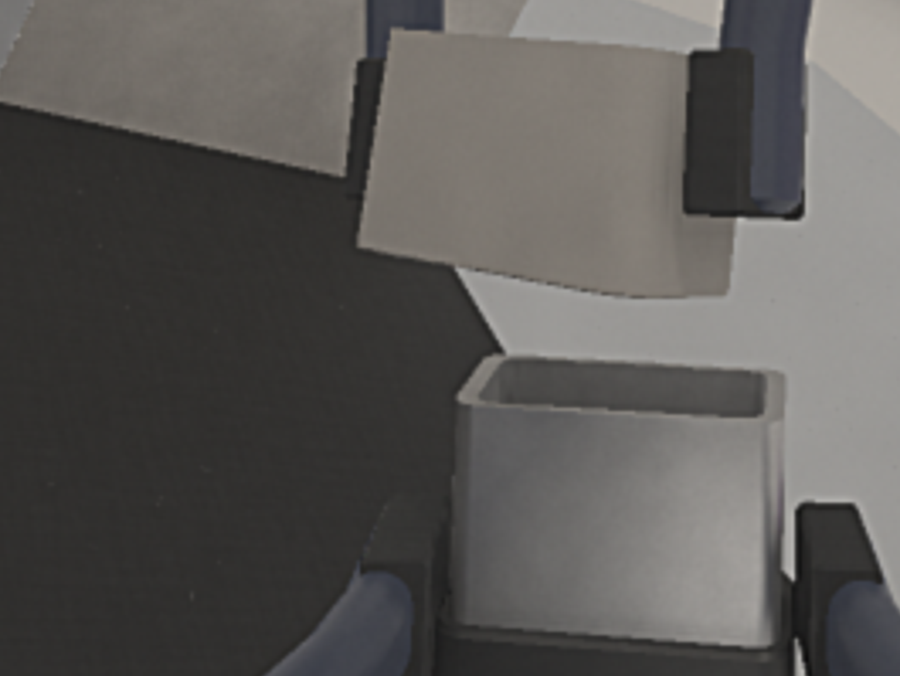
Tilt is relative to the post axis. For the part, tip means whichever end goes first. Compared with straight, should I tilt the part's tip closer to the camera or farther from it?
Farther from the camera.
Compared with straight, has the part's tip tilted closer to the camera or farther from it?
Closer to the camera.
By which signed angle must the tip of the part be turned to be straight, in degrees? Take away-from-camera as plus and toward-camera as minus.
+9°
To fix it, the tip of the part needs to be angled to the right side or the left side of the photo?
It needs to be angled to the right side.
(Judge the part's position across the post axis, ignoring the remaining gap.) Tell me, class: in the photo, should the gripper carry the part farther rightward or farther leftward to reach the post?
It should carry it farther rightward.
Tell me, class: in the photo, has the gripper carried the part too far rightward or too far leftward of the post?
It has carried it too far leftward.
